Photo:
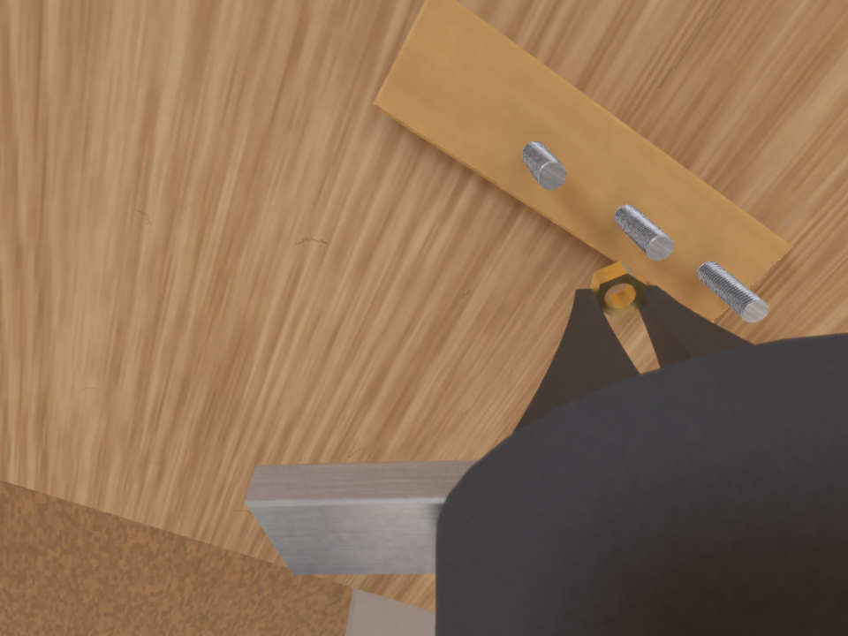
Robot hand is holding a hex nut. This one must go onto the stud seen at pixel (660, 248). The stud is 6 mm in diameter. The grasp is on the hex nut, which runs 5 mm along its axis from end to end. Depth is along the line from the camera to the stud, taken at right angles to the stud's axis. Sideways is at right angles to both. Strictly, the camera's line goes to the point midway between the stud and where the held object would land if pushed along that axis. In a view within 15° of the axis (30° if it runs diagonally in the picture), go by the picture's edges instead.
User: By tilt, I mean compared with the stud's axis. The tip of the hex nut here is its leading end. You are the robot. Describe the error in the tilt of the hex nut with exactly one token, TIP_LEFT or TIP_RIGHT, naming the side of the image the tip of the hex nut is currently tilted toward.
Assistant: TIP_RIGHT

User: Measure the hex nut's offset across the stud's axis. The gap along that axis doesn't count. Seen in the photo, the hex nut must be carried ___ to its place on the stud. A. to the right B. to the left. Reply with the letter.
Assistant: A

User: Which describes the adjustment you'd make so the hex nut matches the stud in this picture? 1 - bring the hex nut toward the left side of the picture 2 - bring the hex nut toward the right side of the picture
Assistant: 2

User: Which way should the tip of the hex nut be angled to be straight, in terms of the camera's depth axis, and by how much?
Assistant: Away from the camera, 5°

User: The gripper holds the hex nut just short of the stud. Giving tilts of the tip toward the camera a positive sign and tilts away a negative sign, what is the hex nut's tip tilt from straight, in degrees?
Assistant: +5°
